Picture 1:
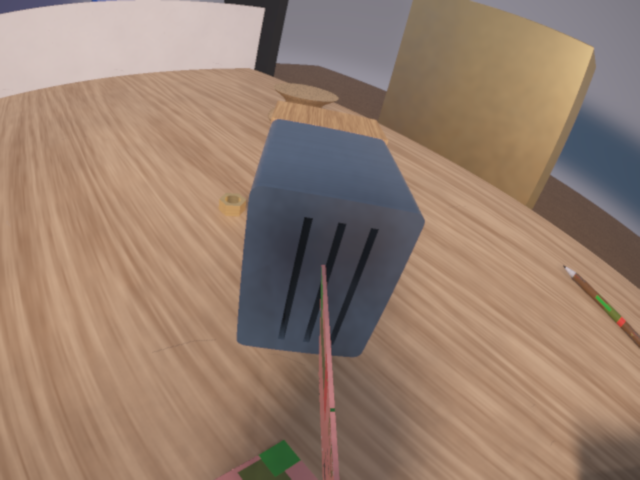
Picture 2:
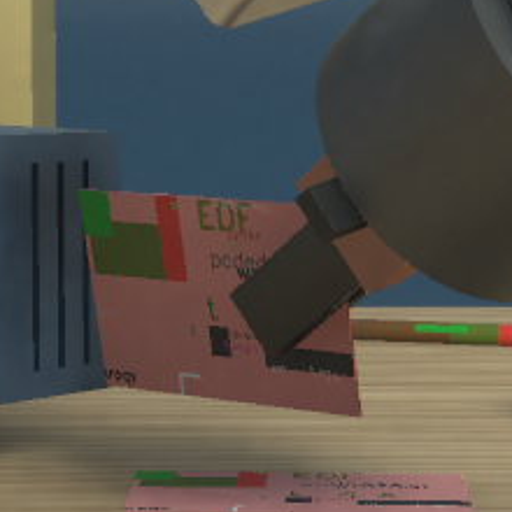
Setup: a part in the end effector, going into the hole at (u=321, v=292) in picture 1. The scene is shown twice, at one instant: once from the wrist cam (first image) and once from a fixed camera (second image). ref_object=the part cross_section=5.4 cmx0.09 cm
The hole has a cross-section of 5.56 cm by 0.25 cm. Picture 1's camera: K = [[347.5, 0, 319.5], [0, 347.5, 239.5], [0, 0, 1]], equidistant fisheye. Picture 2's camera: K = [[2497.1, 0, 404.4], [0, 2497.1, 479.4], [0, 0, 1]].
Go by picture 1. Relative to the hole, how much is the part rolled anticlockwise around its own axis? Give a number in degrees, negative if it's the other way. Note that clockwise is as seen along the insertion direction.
11

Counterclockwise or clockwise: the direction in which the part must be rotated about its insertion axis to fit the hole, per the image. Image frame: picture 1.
clockwise

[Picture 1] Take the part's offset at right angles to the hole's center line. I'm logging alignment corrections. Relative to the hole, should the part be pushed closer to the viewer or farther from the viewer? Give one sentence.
It should be pushed closer to the viewer.

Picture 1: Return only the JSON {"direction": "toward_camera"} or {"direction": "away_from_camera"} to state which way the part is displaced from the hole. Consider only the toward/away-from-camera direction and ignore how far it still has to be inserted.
{"direction": "away_from_camera"}
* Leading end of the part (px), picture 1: [321, 329]
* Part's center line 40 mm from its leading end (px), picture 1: [327, 450]
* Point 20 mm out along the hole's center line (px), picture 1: [323, 341]
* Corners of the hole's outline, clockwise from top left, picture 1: [338, 222], [346, 223], [309, 342], [302, 341]
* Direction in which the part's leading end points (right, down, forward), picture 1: [-0.03, -0.59, 0.80]
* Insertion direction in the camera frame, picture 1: [-0.03, -0.60, 0.80]
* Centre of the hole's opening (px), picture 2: [61, 265]
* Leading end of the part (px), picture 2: [93, 288]
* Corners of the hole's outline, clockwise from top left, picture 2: [57, 161], [63, 161], [65, 367], [58, 368]
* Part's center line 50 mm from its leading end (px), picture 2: [237, 302]
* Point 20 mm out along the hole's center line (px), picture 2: [115, 270]
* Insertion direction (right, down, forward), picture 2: [-0.80, -0.12, 0.58]
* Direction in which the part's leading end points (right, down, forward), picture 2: [-0.81, -0.12, 0.58]
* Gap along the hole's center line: 11.1 mm
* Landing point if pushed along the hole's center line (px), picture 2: [63, 285]
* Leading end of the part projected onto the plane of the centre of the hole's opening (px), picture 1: [320, 303]

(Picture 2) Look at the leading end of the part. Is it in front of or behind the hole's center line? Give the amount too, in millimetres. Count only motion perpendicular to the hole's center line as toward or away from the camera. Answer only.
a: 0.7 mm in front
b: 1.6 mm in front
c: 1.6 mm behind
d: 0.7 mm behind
c
